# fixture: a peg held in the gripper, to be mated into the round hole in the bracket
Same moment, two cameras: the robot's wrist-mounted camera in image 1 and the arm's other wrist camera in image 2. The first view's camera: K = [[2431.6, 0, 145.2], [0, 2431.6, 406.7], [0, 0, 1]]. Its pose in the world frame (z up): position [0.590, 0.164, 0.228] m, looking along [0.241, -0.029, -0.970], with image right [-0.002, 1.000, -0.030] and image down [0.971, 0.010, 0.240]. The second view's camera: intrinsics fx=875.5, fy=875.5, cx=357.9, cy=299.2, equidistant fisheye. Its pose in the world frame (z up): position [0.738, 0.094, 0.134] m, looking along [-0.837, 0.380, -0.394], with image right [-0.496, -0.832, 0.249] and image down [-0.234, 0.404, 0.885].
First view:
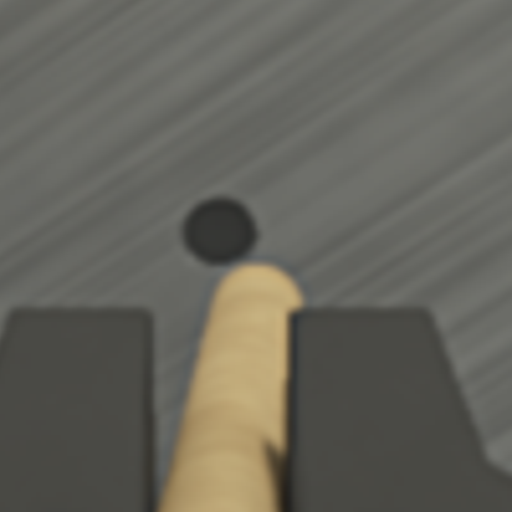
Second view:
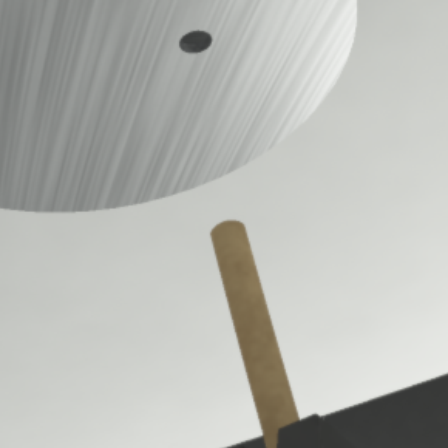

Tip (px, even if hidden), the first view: (257, 307)
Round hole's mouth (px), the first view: (219, 234)
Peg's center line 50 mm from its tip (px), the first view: (224, 500)
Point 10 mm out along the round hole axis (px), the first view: (219, 254)
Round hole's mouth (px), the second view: (195, 42)
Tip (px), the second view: (227, 228)
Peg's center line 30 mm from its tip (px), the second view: (268, 381)
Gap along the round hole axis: 41.9 mm
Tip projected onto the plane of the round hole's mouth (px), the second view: (191, 53)
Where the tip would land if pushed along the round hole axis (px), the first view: (250, 212)

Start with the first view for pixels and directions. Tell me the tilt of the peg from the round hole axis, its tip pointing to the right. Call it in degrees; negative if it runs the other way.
3

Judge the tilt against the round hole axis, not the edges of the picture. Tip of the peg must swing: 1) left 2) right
1

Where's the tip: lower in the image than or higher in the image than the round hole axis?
Higher

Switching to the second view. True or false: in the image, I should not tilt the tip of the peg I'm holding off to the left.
True
